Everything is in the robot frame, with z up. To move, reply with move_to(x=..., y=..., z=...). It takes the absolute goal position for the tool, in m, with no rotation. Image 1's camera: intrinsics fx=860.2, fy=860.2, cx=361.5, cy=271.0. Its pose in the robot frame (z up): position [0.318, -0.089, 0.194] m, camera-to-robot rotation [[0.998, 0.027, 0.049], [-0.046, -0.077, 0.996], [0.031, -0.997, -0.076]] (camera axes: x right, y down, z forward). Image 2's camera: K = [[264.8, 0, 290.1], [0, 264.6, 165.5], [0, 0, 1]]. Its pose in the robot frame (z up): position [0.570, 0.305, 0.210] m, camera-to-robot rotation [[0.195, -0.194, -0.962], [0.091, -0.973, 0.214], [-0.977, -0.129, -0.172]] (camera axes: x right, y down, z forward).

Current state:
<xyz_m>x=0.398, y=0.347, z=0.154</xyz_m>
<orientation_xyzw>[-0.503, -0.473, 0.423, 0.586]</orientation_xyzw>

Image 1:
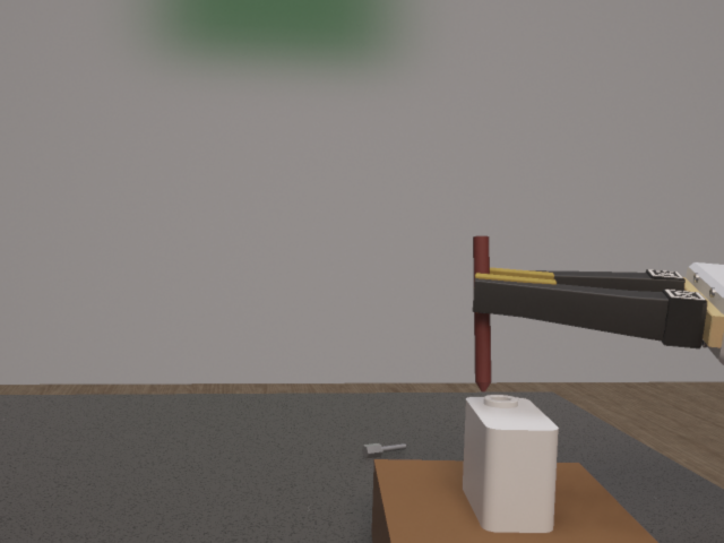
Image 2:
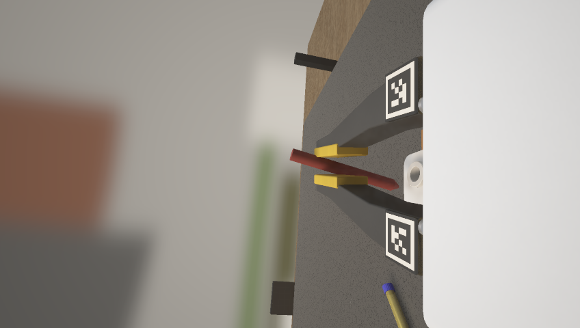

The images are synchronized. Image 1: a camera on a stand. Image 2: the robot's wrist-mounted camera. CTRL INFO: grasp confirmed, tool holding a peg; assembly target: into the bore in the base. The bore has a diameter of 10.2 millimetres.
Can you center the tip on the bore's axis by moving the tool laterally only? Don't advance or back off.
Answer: move_to(x=0.409, y=0.355, z=0.154)
